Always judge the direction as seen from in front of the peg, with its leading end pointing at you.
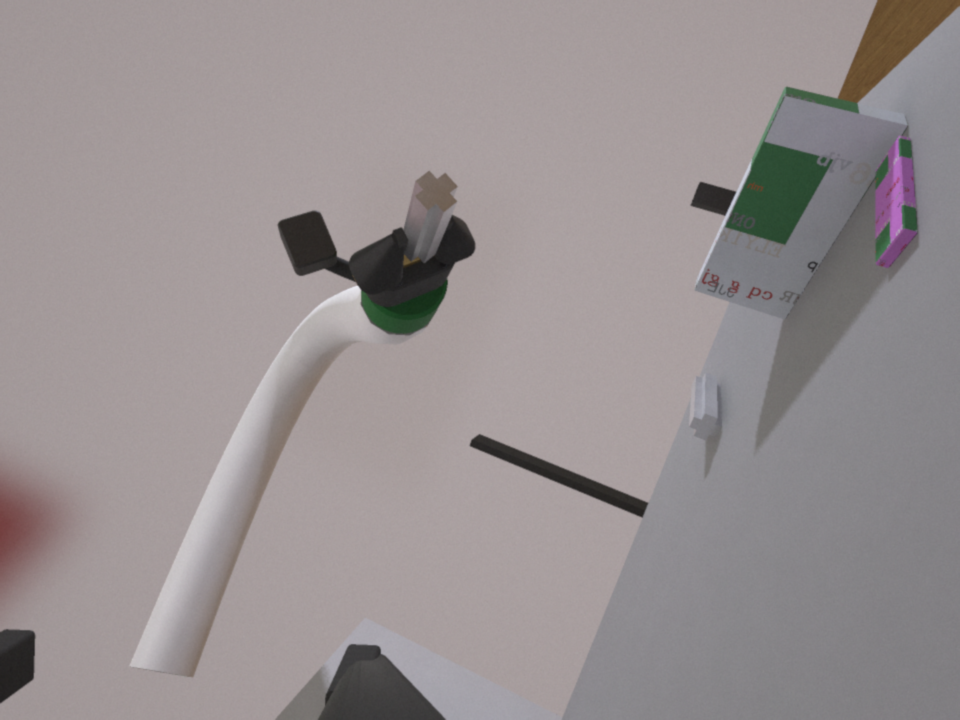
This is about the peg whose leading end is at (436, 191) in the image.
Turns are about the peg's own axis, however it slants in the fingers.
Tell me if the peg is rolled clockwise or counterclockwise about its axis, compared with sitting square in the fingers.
counterclockwise
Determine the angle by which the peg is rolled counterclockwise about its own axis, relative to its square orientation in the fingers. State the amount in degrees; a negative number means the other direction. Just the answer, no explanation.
17
